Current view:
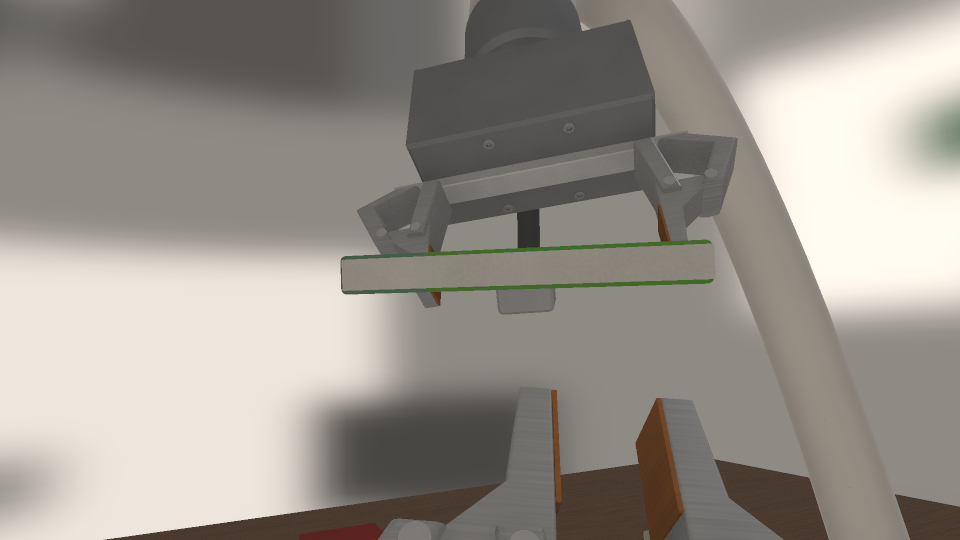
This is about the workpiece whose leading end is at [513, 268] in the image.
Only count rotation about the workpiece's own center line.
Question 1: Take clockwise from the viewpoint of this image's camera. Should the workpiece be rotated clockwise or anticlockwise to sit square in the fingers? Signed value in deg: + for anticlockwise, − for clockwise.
7
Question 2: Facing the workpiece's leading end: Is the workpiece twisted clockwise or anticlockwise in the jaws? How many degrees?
clockwise, 7 degrees
